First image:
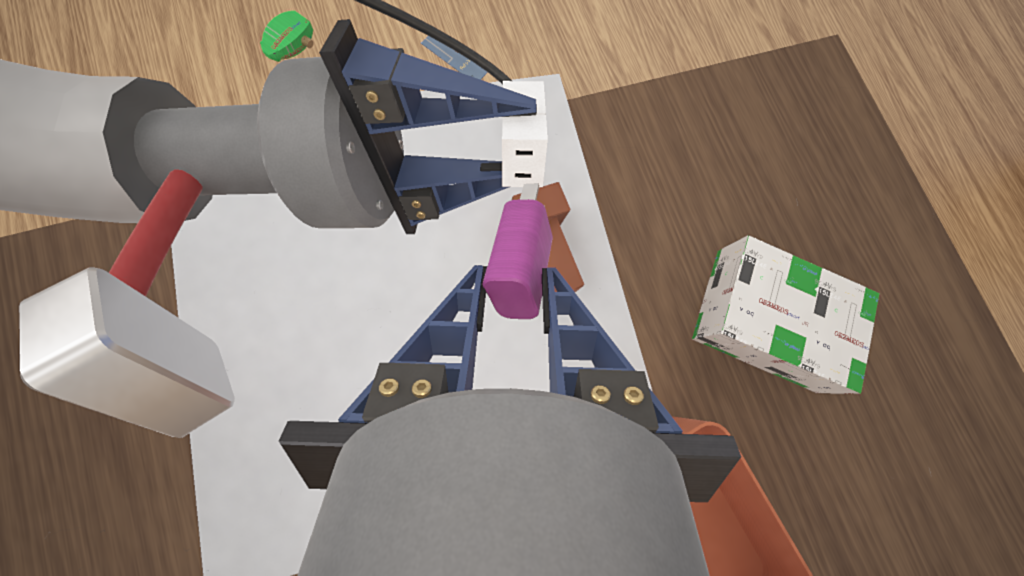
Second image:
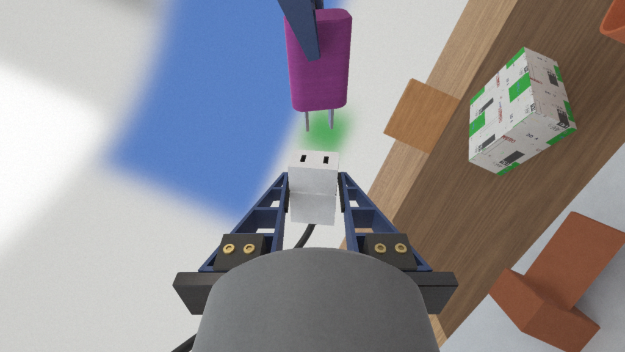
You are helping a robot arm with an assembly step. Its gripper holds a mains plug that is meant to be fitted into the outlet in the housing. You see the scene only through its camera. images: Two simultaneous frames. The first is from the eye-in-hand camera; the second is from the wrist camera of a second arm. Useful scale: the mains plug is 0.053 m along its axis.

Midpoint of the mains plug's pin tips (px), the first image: [534, 195]
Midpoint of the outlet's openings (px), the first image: [523, 164]
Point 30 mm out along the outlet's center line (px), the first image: [524, 216]
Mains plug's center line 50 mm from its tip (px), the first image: [512, 294]
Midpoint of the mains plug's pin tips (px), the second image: [318, 127]
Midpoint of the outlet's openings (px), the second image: [314, 159]
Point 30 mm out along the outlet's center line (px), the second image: [315, 106]
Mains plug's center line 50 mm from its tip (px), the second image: [317, 22]
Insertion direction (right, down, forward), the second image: [0.00, 0.82, 0.57]
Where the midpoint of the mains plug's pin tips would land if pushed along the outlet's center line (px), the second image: [318, 155]
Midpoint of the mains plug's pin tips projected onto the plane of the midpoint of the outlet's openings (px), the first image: [533, 167]
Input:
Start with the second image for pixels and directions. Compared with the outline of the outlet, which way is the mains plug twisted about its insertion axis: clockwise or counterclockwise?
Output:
It's twisted counterclockwise.
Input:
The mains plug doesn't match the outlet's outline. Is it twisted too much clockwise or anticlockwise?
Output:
anticlockwise
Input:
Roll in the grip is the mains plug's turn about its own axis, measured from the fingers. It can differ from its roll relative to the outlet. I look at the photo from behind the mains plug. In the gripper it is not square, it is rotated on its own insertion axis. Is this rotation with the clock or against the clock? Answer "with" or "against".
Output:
against
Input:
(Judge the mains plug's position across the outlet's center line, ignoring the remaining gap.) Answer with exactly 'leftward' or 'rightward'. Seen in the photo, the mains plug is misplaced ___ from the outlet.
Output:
rightward
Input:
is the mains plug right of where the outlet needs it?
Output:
yes
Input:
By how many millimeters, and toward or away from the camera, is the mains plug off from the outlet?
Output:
4.3 mm away from the camera.
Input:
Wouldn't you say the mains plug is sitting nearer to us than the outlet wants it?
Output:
No
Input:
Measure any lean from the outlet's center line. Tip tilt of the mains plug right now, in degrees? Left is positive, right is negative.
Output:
-1.6°
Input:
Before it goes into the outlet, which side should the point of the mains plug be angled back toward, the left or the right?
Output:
It should be angled back toward the left.
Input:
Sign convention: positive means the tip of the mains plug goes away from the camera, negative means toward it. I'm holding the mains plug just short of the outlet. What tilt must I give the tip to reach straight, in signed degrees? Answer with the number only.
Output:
-10.8
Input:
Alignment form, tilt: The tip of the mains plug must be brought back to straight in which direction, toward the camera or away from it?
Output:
The tip must be brought back 10.8° toward the camera.
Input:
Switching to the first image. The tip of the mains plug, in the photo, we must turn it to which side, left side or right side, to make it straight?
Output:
left
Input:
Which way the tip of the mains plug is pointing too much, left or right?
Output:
It points too much to the right.
